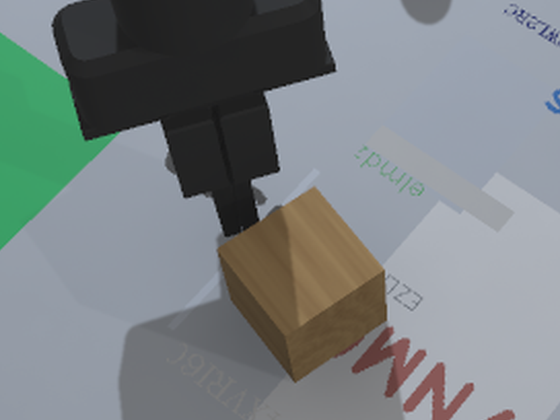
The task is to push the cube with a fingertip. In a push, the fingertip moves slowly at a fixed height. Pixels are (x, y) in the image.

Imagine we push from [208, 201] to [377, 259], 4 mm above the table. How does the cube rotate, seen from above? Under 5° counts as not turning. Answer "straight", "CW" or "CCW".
CW
